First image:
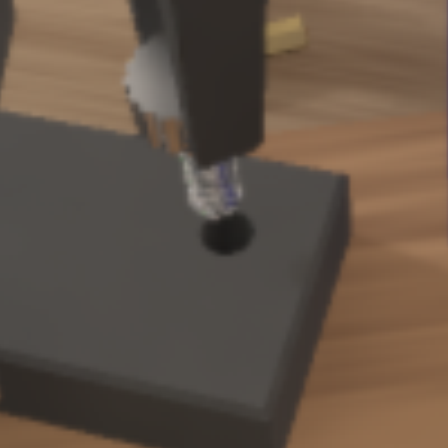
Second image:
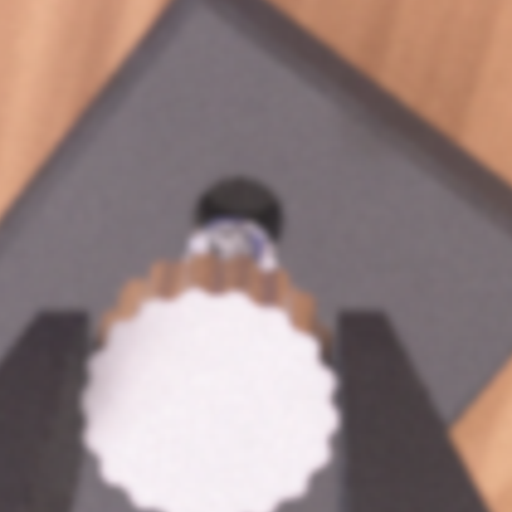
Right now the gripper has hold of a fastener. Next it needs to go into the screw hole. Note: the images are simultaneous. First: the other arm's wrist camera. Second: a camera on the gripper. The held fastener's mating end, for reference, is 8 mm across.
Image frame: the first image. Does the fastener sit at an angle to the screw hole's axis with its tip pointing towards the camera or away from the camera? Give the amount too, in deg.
Towards, 1°
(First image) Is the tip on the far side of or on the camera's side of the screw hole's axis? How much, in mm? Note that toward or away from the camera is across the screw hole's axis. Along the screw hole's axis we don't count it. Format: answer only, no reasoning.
Far side, 0.3 mm
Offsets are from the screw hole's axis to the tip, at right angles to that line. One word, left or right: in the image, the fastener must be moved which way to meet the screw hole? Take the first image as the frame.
right
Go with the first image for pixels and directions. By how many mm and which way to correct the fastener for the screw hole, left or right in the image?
0.9 mm right
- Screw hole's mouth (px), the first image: (227, 232)
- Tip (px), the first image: (216, 198)
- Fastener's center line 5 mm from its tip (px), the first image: (212, 176)
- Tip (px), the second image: (230, 259)
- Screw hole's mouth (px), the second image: (238, 220)
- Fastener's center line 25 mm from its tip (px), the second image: (211, 388)
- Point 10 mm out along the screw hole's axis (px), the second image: (235, 257)
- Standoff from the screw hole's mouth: 8.2 mm
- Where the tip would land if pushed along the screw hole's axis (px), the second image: (233, 228)
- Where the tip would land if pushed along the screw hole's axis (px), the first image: (221, 232)
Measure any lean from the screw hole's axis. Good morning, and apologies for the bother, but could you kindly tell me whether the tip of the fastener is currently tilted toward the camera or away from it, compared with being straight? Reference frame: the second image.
Toward
